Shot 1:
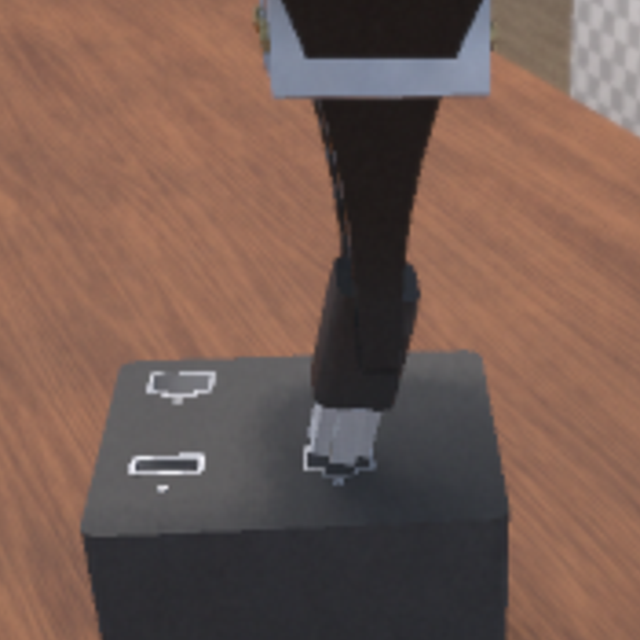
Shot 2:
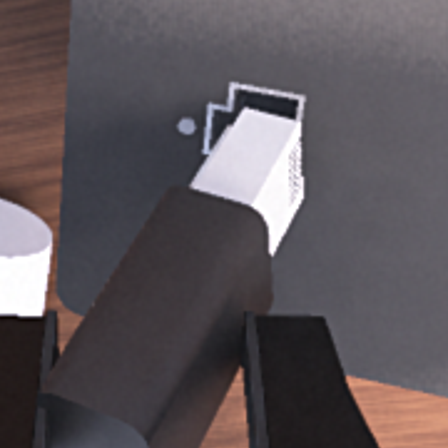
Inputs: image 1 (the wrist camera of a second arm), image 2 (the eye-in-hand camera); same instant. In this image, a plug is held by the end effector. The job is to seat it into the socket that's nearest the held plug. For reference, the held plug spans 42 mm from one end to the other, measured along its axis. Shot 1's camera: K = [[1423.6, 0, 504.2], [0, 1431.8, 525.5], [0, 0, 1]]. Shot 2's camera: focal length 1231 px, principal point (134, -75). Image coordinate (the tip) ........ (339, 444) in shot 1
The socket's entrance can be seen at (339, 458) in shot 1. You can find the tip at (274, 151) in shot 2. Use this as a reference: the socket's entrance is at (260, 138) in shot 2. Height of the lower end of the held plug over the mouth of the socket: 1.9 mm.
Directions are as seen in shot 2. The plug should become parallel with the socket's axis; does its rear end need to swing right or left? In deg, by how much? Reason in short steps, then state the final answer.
Tip at (274, 151)
30 mm back along its center line: (158, 354)
If it were straight, that would be at (232, 331)
The difference has a component of 67.6 px left
At about 10.68 px/mm, that's 67.6 / 10.68 = 6.3 mm
Its rear end leans asin(6.3 / 30) = 12° that way, so its tip points right
Answer: 12° right

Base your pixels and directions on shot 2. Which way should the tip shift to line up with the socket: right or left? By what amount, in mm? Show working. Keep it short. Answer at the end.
Tip at (274, 151), socket at (260, 138)
Gap along the axis ≈ 1.9 mm
Pushed straight in, it lands at (276, 142)
Its miss has a component of 16.4 px right
Scale that way ≈ 8.74 px/mm
Offset = 16.4 / 8.74 = 1.9 mm
Answer: 1.9 mm left

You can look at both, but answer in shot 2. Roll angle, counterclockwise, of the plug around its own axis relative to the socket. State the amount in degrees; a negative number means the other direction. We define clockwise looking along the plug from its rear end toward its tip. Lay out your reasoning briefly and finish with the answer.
Across its tip, its midline runs from (239, 142) to (311, 161)
Matched to the socket, that would run from (239, 139) to (311, 164)
So it's rolled about 6° counterclockwise
Answer: 6

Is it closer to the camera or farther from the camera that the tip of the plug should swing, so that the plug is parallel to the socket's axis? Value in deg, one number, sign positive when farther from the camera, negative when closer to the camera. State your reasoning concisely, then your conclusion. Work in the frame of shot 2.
Tip at (274, 151)
30 mm back along its center line: (158, 354)
If it were straight, that would be at (232, 331)
The difference has a component of 54.5 px farther from the camera
At about 8.1 px/mm, that's 54.5 / 8.1 = 6.7 mm
Its rear end leans asin(6.7 / 30) = 13° that way, so its tip points closer to the camera
Answer: 13
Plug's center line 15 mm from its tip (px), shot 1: (351, 389)
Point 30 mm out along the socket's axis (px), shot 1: (331, 321)
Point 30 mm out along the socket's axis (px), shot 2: (216, 312)
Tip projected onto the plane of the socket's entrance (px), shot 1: (339, 453)
